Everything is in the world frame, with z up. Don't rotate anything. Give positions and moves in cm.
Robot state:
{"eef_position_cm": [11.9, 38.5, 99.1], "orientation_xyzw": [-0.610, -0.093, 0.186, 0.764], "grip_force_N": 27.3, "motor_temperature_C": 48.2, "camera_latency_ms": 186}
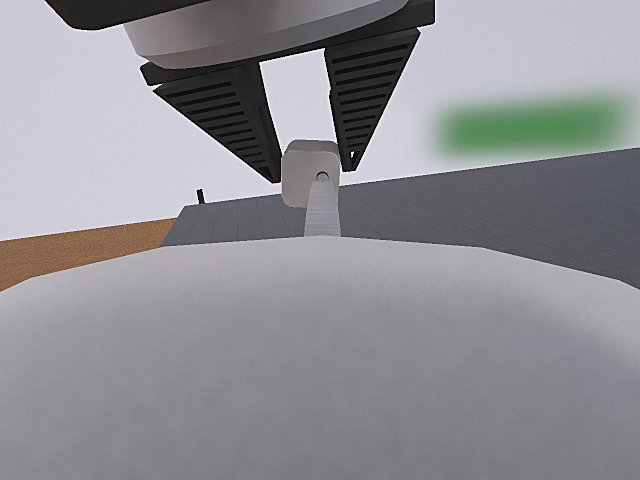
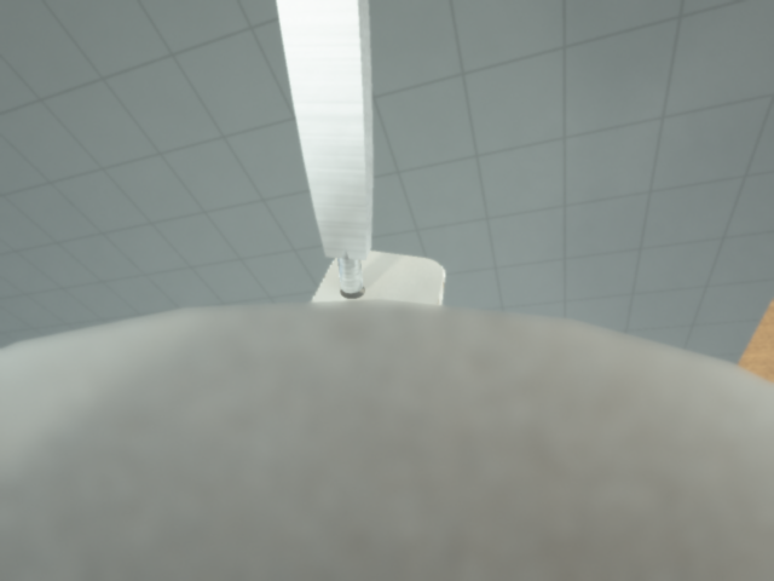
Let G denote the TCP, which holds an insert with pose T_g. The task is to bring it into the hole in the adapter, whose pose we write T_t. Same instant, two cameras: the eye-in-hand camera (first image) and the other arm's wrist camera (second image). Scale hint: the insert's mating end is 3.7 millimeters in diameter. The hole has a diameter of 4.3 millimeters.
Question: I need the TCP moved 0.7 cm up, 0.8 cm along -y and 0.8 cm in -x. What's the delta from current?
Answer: [-0.8, -0.8, 0.7]
